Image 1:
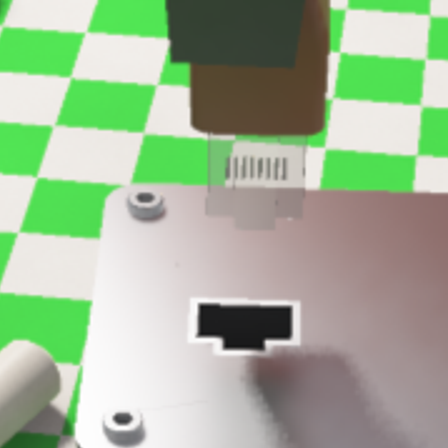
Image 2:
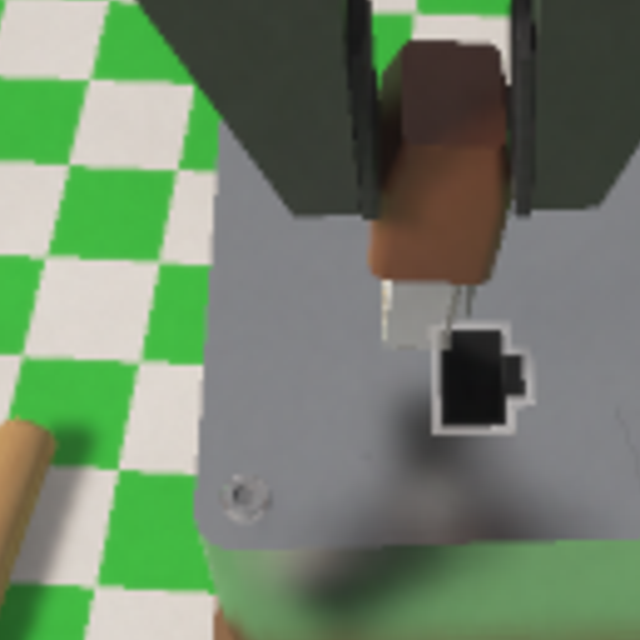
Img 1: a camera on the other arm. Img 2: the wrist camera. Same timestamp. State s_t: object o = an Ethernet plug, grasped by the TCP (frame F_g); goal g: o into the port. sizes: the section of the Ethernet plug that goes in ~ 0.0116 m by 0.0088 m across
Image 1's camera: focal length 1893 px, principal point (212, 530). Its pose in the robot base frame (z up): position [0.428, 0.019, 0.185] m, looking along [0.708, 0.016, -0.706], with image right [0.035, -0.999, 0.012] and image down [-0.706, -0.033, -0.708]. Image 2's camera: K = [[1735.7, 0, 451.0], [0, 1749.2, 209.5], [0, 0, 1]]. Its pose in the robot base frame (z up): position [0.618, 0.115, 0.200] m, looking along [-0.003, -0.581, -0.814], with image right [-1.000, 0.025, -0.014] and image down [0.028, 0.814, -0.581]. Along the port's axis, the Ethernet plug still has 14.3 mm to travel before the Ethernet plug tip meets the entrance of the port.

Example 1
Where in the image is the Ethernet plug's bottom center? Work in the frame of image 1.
(255, 200)
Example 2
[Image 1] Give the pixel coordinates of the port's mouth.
(244, 321)
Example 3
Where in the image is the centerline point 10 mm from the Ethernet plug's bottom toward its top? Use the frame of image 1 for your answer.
(257, 137)
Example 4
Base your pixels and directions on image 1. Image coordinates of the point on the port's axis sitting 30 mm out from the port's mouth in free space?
(250, 116)
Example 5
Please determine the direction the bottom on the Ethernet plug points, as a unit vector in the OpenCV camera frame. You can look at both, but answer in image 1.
[0.00, 0.61, 0.79]
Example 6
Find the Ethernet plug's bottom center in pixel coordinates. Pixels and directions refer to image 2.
(413, 301)
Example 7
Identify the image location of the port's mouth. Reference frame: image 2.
(472, 377)
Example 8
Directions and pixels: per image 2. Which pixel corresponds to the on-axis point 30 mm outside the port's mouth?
(470, 218)
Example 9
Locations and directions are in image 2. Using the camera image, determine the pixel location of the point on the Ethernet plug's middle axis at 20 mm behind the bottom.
(435, 186)
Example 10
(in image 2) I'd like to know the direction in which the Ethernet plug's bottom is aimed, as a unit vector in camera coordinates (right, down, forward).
[-0.12, 0.58, 0.81]
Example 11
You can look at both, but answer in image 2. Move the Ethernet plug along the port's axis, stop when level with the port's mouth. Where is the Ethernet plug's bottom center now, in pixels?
(417, 372)
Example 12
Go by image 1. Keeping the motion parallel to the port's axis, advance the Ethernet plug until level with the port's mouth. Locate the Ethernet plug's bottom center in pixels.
(252, 293)
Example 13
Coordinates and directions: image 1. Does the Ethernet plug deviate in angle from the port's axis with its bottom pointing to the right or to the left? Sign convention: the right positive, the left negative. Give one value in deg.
0.2
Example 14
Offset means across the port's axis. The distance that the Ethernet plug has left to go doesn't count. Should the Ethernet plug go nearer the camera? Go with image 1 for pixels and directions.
Yes
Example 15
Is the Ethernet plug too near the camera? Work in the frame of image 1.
No
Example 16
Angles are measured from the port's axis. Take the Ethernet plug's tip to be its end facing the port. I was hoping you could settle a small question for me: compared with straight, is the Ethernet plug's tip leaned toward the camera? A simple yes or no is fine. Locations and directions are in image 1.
No
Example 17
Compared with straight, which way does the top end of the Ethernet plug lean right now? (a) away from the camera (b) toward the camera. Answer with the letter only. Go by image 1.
b
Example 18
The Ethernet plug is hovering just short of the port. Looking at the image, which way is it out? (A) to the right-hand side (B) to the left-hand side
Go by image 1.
A
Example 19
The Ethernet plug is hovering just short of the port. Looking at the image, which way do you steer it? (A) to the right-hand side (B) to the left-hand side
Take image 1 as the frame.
B
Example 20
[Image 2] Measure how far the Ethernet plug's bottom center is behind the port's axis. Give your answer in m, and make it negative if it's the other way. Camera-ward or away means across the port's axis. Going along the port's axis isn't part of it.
0.0009
